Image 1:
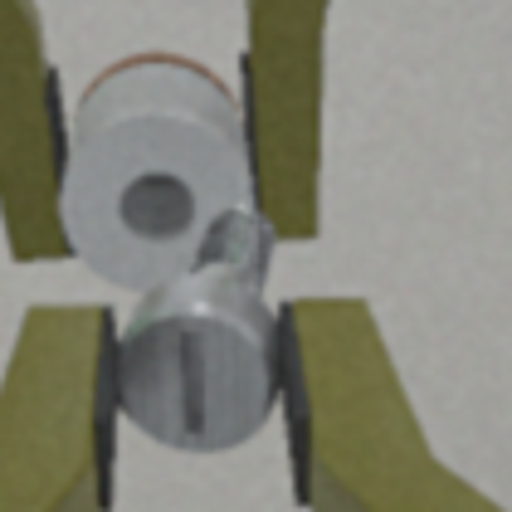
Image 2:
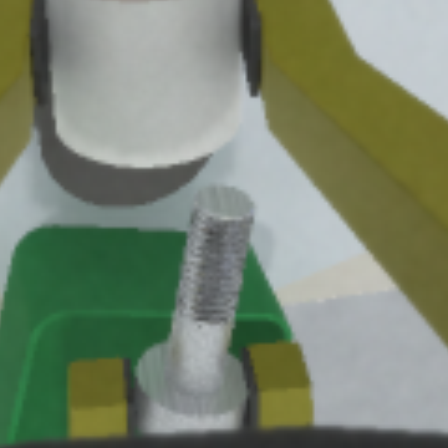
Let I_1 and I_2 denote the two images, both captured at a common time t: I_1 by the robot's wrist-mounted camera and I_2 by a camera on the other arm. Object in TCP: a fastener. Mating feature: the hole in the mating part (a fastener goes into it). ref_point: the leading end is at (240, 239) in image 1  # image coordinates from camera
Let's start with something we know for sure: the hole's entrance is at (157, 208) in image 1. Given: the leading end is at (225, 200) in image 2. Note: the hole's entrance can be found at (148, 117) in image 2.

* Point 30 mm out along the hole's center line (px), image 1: (156, 321)
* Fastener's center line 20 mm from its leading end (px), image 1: (215, 316)
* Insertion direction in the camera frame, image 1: [-0.06, -0.49, 0.87]
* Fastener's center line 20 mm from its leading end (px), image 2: (201, 331)
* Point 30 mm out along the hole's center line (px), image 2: (155, 317)
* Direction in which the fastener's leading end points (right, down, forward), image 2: [0.14, -0.92, -0.38]
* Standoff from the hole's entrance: 12.1 mm
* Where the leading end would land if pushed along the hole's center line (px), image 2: (224, 115)
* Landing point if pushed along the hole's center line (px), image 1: (236, 199)
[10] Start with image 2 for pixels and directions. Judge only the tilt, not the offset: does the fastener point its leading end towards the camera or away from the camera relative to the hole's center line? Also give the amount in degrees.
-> Away, 2°
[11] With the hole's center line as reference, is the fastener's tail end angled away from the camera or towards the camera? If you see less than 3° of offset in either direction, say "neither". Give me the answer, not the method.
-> neither
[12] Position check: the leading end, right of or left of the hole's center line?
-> Right
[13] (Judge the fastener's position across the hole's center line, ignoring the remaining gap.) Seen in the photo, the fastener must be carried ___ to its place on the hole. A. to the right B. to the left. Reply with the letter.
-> B
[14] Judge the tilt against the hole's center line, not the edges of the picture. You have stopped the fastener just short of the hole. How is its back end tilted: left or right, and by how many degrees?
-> Left, 9°
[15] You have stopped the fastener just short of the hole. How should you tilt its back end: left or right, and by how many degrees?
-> Right, 9°
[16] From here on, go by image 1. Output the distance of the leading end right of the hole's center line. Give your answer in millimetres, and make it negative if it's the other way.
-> 9.1
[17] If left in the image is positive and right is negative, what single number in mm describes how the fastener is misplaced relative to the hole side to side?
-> -9.1 mm
